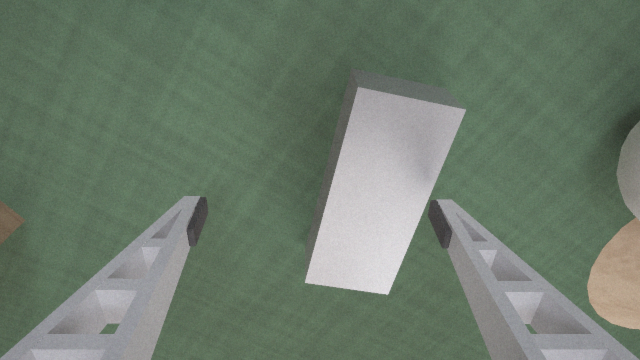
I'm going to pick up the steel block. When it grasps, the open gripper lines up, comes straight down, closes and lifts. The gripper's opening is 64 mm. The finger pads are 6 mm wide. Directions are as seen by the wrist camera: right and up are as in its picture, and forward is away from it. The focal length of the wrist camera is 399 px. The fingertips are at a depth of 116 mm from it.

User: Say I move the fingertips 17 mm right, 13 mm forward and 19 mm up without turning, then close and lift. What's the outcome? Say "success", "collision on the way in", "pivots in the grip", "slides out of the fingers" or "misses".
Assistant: success
